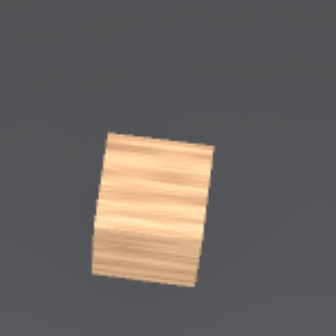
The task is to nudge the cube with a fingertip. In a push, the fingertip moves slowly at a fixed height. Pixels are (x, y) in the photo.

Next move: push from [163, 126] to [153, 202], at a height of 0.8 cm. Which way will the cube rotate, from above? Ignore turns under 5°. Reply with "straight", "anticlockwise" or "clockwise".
straight

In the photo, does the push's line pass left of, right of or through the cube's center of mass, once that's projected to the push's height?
Through it

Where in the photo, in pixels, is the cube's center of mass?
[151, 211]

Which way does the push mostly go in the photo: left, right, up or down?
down
